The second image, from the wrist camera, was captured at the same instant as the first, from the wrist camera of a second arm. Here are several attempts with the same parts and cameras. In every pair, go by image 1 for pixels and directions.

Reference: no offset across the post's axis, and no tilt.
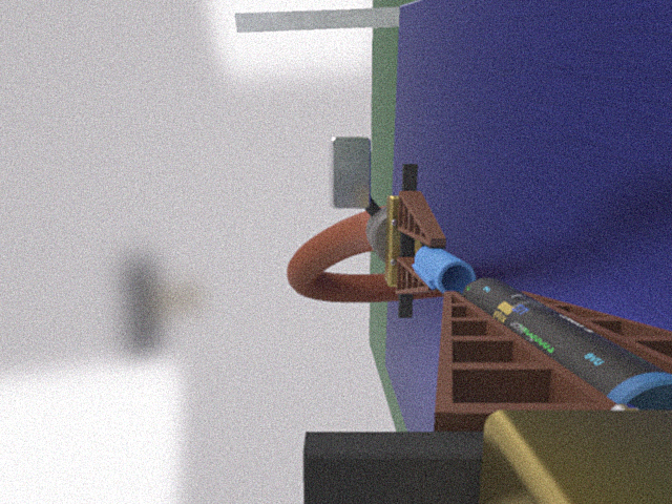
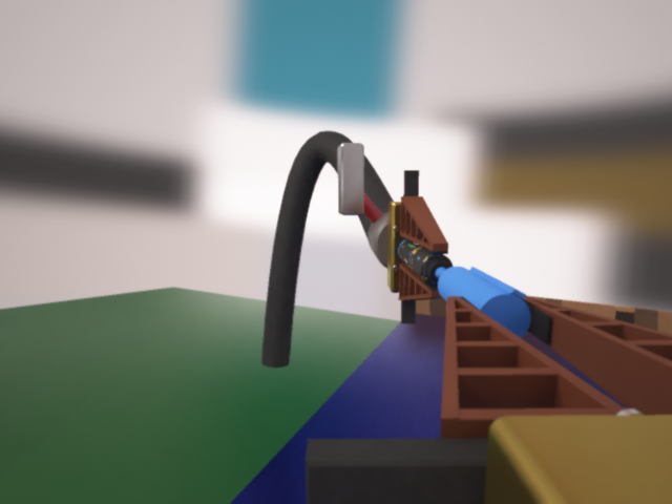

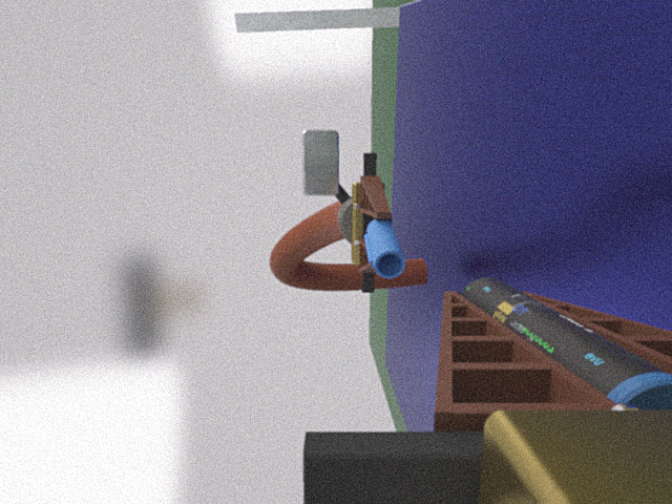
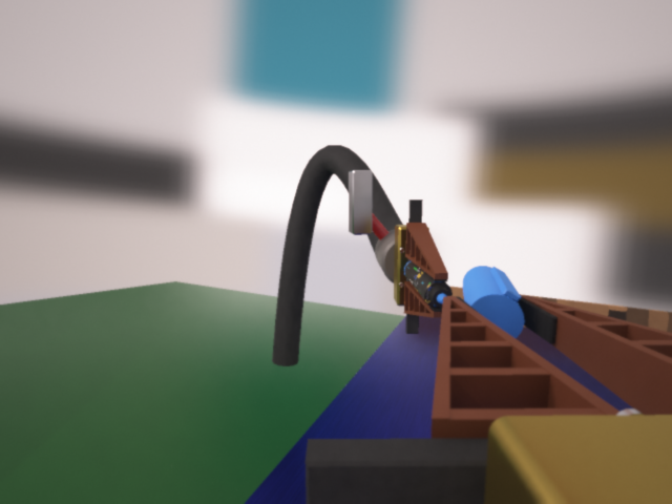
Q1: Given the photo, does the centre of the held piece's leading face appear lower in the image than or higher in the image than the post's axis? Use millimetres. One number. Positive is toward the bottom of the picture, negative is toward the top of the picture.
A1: 0
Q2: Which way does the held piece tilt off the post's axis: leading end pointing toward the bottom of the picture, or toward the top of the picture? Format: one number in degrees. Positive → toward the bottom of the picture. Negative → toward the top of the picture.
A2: 17
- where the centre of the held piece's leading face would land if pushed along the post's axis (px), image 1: [409, 292]
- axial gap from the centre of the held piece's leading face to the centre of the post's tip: 59 mm
